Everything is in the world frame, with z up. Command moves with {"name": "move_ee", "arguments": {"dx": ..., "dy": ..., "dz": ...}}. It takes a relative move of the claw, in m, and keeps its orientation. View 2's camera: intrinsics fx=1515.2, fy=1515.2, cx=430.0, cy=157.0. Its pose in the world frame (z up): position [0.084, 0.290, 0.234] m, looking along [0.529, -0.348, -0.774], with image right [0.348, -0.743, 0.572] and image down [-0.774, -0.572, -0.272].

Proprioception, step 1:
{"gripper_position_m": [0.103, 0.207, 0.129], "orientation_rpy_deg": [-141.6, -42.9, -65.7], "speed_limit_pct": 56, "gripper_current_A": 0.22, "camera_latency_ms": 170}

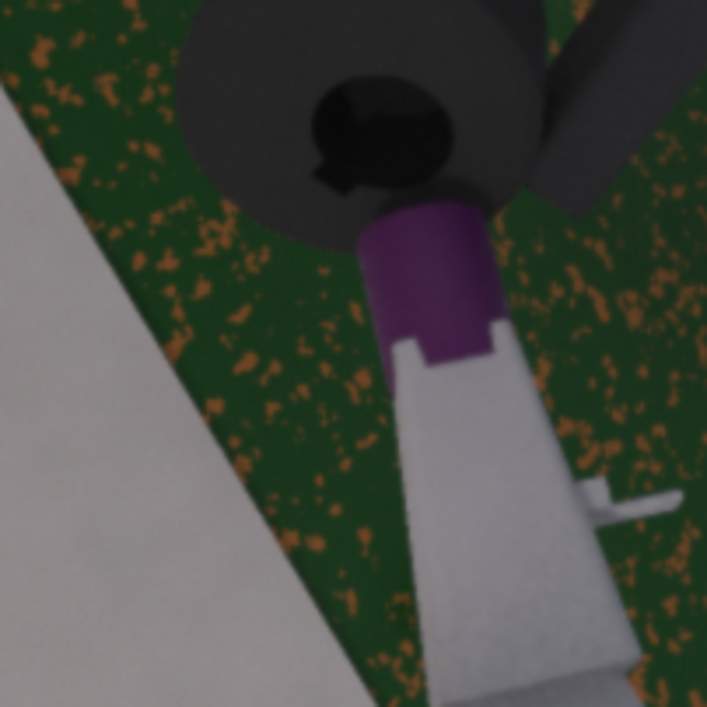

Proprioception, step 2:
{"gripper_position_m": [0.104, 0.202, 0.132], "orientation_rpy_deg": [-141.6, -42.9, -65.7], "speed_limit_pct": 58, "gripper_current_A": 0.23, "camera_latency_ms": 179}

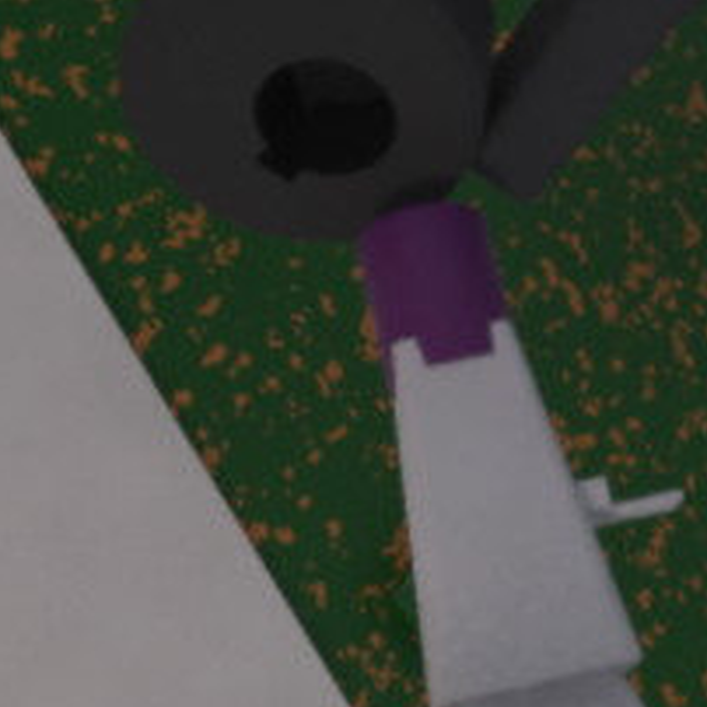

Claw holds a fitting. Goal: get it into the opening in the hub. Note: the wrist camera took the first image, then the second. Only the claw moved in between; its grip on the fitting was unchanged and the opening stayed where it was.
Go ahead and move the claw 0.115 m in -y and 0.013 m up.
{"name": "move_ee", "arguments": {"dx": 0.000, "dy": -0.115, "dz": 0.013}}
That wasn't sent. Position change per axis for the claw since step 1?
[0.001, -0.005, 0.003]
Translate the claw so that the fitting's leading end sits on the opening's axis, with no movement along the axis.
{"name": "move_ee", "arguments": {"dx": 0.000, "dy": 0.013, "dz": 0.001}}
